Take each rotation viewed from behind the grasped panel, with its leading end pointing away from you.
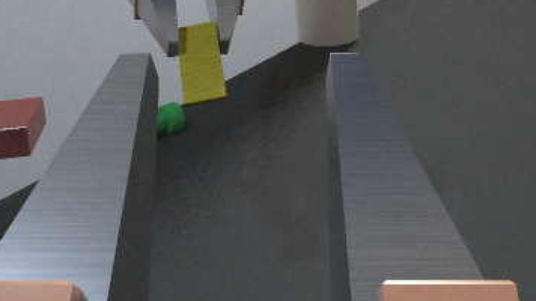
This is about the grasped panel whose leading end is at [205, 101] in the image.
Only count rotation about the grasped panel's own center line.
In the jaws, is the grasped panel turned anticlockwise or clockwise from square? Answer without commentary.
Clockwise

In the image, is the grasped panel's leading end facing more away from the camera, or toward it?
Toward
